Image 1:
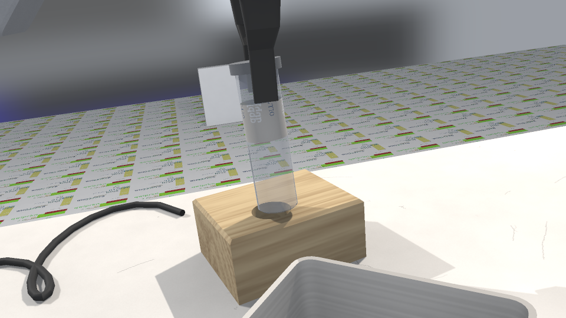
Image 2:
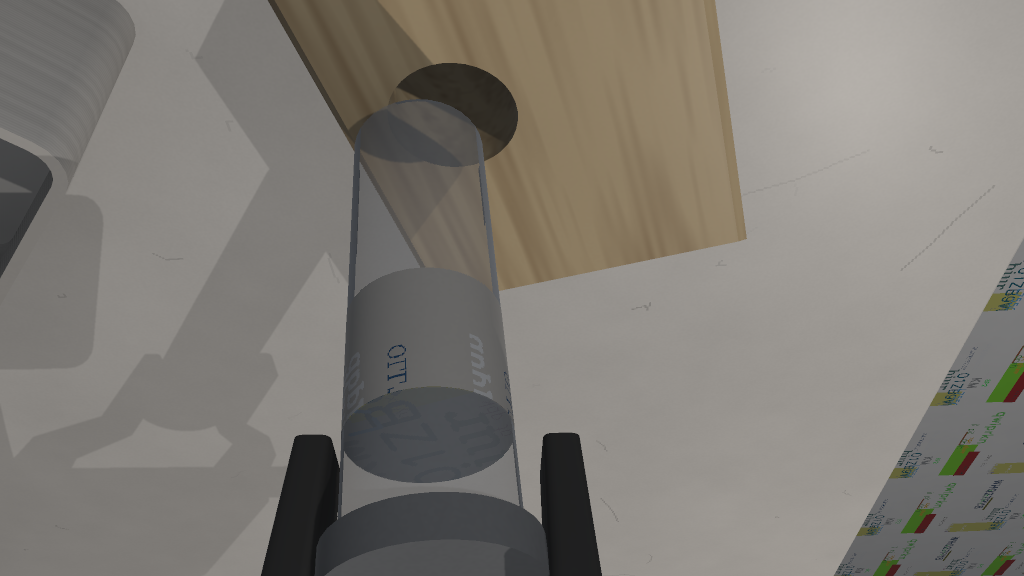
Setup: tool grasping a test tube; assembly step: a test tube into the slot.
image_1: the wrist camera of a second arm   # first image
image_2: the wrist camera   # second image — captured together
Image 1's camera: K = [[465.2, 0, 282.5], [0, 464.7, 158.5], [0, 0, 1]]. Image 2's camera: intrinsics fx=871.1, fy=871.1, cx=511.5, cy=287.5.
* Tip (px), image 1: (278, 206)
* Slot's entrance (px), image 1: (271, 210)
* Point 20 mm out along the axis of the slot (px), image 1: (267, 178)
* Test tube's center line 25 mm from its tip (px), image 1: (271, 164)
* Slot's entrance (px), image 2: (452, 117)
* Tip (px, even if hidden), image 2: (419, 149)
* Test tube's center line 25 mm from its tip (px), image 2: (422, 246)
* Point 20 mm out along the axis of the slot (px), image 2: (449, 194)
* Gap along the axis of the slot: 4.4 mm
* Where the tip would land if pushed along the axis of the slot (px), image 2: (420, 133)
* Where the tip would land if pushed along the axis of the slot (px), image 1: (278, 213)
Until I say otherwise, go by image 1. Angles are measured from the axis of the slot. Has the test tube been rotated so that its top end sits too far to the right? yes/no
no
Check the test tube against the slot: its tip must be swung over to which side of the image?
Left
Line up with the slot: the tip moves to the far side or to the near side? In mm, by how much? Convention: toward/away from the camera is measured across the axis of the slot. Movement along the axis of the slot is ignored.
5.7 mm to the far side
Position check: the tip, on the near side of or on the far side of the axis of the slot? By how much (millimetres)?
5.7 mm to the near side
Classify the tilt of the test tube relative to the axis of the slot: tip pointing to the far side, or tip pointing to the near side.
Near side
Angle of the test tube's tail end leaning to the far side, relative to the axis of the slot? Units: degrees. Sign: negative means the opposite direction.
4
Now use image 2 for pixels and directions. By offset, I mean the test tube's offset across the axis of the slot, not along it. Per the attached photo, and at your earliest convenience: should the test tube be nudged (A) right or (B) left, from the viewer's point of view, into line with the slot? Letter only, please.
A
